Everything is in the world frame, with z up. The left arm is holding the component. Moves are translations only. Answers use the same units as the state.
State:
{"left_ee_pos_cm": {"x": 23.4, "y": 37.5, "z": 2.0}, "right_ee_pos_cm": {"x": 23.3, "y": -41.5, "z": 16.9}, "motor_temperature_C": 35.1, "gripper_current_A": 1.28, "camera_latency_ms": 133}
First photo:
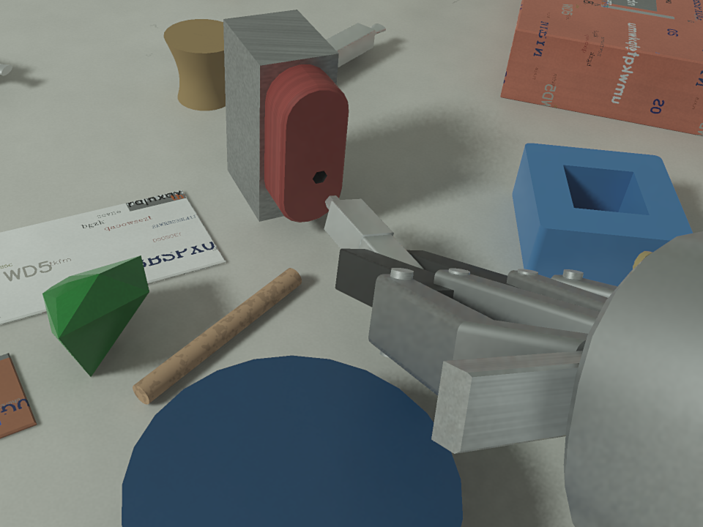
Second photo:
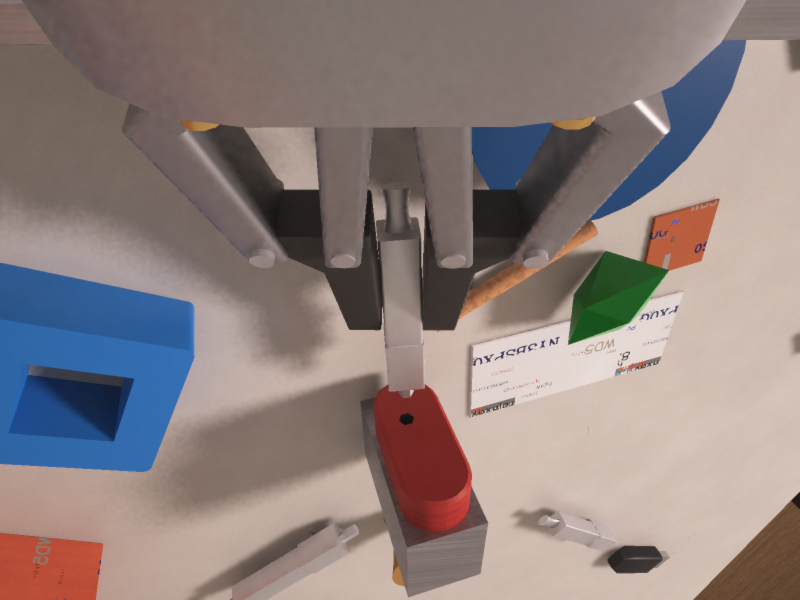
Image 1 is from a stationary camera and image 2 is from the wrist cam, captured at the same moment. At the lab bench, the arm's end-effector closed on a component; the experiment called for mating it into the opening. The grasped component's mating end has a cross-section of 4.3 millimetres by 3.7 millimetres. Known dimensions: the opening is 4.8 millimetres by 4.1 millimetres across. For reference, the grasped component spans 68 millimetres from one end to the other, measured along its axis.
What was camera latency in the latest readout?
133 ms
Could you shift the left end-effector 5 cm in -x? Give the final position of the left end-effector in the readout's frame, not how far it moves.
{"x": 18.4, "y": 37.5, "z": 2.0}
